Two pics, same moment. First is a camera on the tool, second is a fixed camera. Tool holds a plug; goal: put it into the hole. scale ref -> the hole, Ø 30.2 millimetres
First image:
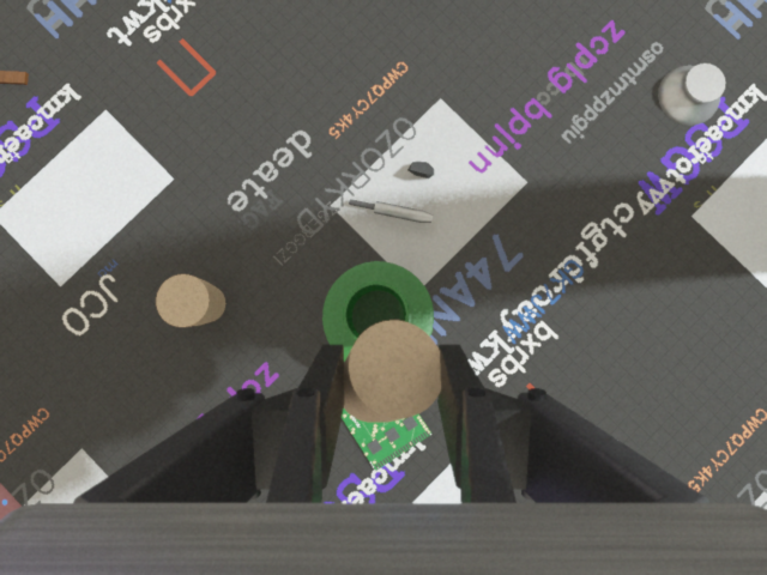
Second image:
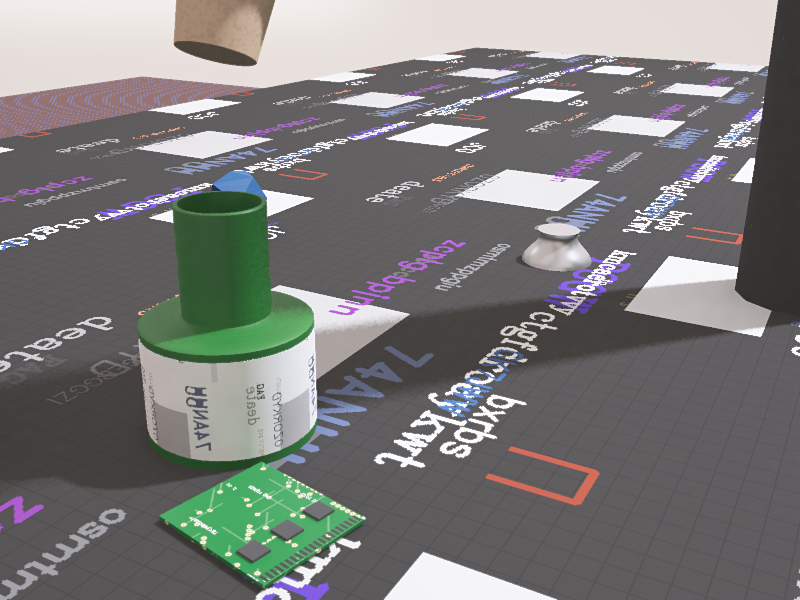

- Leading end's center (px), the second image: [215, 54]
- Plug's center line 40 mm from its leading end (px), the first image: [396, 368]
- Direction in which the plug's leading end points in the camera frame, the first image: [-0.25, 0.34, 0.91]

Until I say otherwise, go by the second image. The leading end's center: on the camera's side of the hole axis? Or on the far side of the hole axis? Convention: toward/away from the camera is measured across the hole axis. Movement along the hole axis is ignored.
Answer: Camera's side

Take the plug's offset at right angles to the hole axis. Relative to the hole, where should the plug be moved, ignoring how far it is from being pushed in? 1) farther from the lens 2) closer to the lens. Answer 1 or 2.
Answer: 1
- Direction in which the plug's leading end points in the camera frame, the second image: [-0.18, 0.98, 0.03]

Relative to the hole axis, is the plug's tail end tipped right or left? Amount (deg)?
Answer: Right, 13 deg

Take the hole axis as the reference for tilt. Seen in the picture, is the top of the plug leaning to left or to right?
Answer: right
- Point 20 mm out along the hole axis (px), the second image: [216, 146]
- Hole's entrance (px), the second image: [219, 202]
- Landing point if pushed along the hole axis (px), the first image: [374, 376]
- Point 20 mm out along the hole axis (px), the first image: [374, 313]
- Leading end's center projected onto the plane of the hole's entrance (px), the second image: [226, 226]
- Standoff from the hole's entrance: 54.6 mm
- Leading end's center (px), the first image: [369, 389]
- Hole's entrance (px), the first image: [375, 314]
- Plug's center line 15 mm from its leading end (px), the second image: [224, 5]

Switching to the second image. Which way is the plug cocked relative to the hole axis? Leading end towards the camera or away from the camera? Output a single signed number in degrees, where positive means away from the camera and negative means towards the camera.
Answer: -17

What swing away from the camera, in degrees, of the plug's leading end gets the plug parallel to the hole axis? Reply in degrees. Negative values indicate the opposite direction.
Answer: 17
